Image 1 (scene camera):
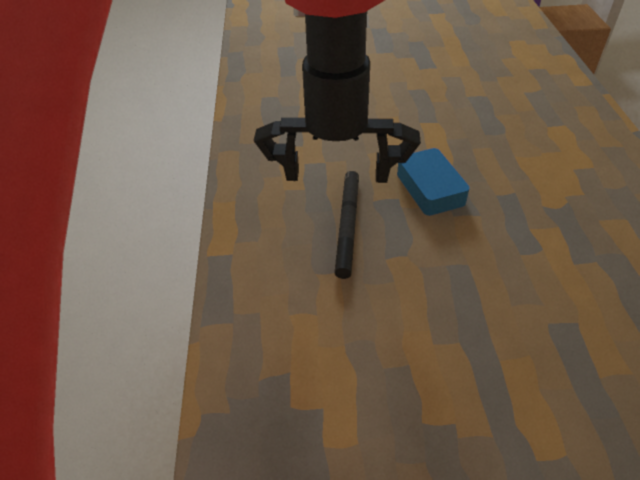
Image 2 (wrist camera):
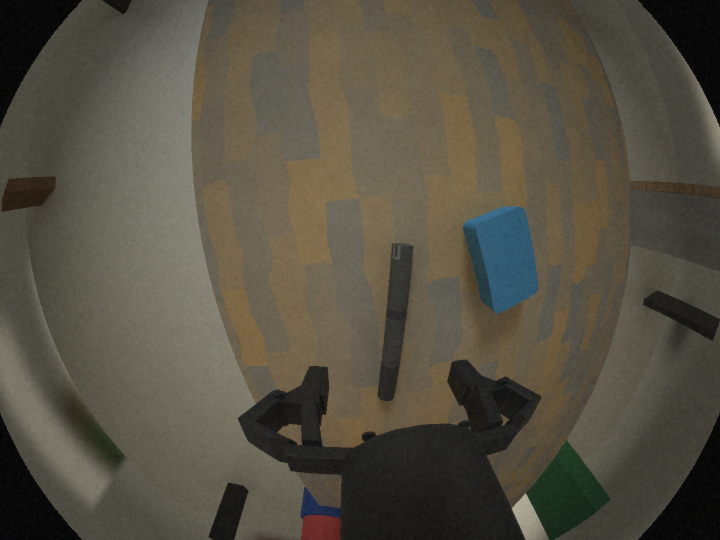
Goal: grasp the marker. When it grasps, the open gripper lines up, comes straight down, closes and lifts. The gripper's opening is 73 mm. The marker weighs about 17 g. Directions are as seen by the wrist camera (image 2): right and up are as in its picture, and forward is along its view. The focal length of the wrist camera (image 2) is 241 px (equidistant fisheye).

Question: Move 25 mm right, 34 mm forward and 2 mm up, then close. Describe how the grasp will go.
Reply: The fingers miss it, and close on air.

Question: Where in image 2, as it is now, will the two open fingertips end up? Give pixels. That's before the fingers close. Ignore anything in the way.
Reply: (369, 354) and (464, 348)

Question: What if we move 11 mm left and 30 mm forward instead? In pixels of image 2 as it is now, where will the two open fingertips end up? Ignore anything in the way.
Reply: (318, 358) and (421, 356)

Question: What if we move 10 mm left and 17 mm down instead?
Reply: (313, 401) and (431, 397)

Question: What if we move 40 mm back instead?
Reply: (317, 414) and (476, 402)

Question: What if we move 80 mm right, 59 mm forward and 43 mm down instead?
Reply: (430, 389) and (498, 378)

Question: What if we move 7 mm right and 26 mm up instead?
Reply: (339, 334) and (463, 330)

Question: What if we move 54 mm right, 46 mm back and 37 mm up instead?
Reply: (454, 336) and (574, 319)

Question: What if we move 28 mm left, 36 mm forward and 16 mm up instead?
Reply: (295, 333) and (396, 333)

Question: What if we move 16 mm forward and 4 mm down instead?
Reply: (331, 372) and (440, 367)
